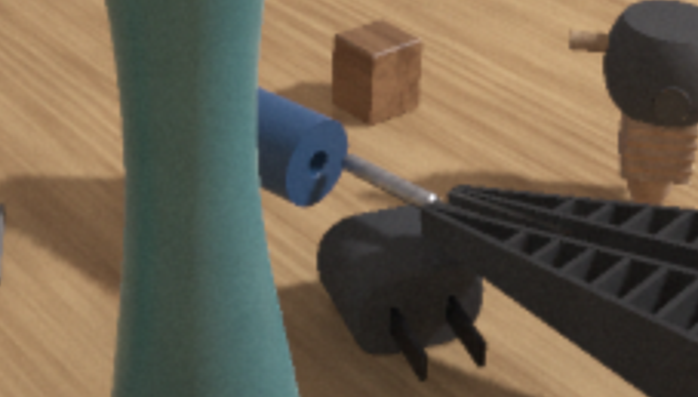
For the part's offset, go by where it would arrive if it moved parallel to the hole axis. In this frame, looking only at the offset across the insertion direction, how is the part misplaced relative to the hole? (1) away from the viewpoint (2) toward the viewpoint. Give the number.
1
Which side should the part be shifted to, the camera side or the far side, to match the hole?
The camera side, 3.9 mm.
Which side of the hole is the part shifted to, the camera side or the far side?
The far side, 3.9 mm.
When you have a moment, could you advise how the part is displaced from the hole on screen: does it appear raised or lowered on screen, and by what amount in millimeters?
Raised, 3.1 mm
